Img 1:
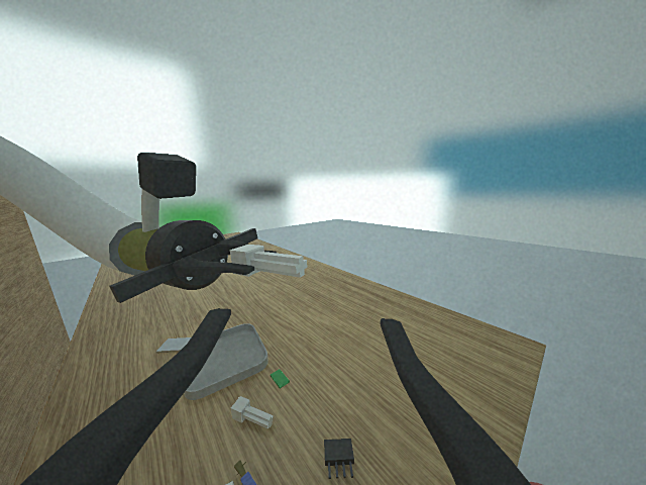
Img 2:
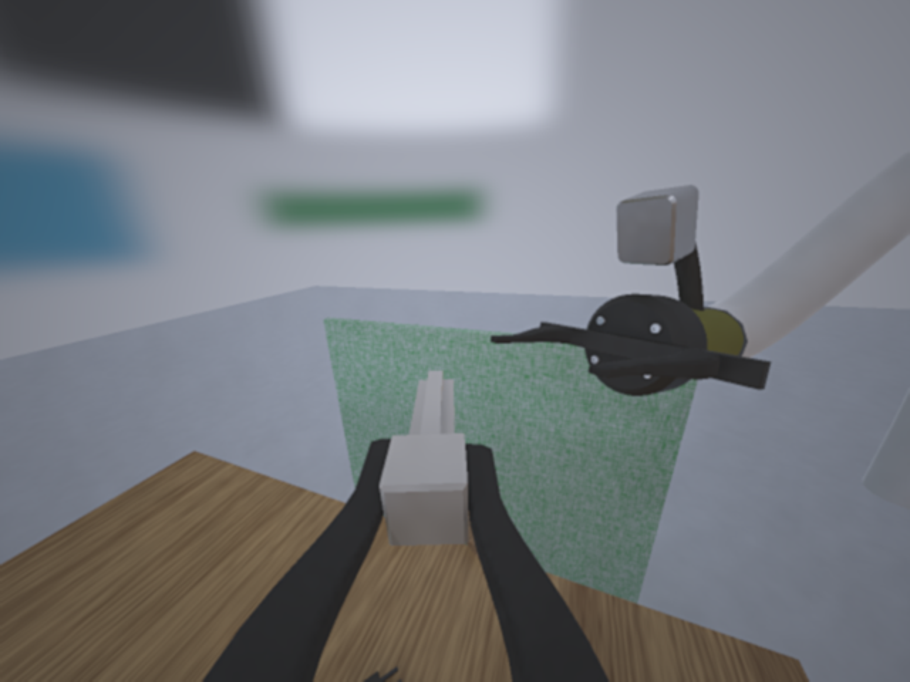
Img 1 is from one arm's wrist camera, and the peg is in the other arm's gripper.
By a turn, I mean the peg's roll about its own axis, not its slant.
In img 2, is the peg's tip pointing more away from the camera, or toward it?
away

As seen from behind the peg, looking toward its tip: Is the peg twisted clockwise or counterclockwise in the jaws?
counterclockwise

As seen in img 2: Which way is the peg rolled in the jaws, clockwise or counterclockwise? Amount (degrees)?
7° counterclockwise
